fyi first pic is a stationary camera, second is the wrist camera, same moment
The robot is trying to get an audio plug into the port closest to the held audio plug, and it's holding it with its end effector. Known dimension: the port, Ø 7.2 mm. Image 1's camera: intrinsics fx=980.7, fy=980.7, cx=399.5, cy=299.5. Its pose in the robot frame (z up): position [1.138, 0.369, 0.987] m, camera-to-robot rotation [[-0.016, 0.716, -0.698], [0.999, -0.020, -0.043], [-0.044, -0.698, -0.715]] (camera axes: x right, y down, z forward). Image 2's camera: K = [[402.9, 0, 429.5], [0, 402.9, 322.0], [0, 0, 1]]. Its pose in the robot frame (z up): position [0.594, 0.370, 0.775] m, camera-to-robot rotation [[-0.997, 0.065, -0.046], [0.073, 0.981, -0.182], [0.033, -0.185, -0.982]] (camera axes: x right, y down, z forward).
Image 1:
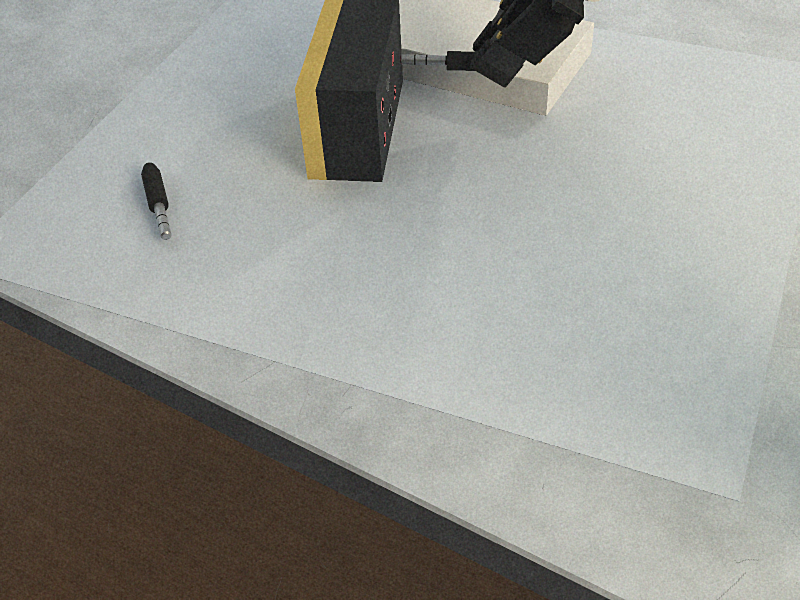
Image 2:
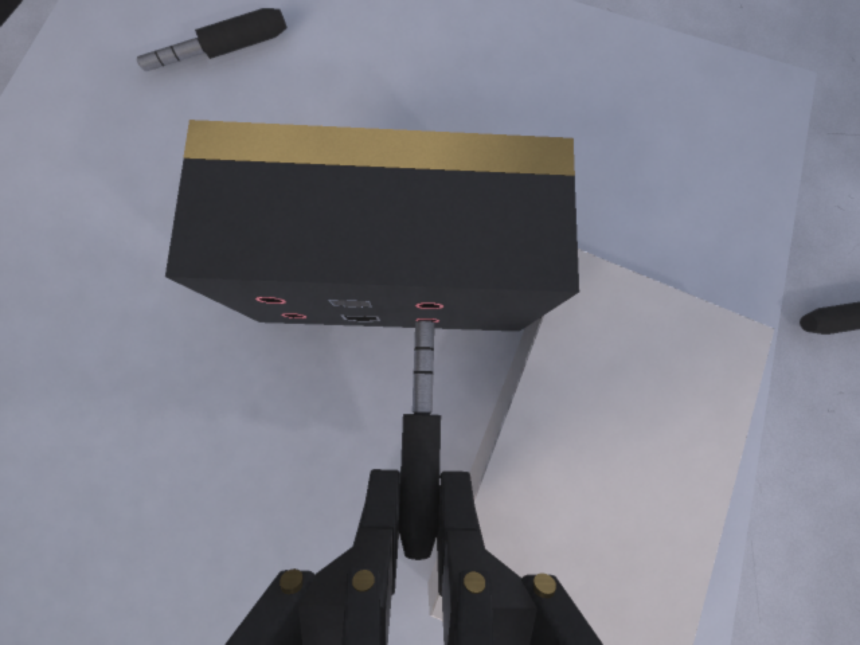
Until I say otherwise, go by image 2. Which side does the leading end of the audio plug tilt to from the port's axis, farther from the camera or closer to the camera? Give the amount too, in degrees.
0.0°
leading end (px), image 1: (400, 59)
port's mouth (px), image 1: (392, 58)
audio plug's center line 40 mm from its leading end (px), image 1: (462, 61)
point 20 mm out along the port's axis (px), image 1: (423, 59)
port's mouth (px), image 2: (429, 306)
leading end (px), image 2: (425, 320)
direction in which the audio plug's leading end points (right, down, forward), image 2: [0.03, -0.98, 0.19]
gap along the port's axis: 5.0 mm
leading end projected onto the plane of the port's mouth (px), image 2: (425, 305)
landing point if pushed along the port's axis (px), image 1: (392, 59)
